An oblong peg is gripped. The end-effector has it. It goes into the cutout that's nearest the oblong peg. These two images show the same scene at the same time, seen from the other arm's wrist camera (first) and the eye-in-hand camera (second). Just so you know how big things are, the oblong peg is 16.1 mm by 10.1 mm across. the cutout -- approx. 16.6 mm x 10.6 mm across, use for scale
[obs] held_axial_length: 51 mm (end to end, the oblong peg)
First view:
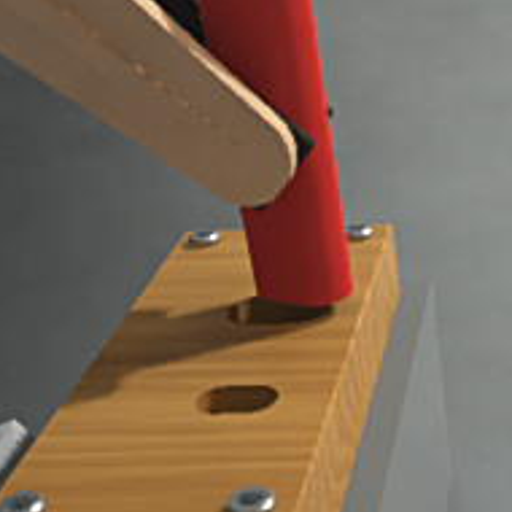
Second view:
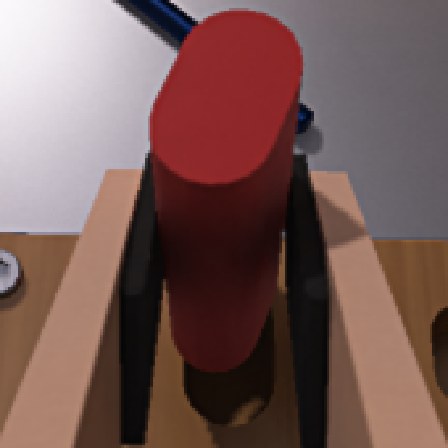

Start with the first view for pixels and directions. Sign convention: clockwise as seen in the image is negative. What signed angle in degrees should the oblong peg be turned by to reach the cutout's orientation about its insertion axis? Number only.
22

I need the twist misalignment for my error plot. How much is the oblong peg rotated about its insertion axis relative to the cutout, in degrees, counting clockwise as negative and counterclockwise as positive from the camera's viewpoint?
-22°

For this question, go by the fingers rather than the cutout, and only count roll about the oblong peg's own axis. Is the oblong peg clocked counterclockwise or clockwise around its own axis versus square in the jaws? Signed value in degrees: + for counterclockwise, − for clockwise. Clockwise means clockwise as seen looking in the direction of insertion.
-22
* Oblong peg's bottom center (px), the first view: x=304, y=289
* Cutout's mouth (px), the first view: x=279, y=308
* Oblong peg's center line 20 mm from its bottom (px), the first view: x=283, y=166
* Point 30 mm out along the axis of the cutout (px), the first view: x=243, y=121
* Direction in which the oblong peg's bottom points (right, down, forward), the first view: [0.06, 0.84, 0.54]
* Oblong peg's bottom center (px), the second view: x=224, y=302
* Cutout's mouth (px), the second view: x=229, y=350
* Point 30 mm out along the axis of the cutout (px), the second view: x=231, y=256
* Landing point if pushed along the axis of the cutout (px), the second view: x=224, y=311
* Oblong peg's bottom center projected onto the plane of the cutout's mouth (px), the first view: x=307, y=306

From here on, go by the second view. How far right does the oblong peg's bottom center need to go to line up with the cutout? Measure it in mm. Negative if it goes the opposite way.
1

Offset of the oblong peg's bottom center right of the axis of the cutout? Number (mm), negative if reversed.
-1
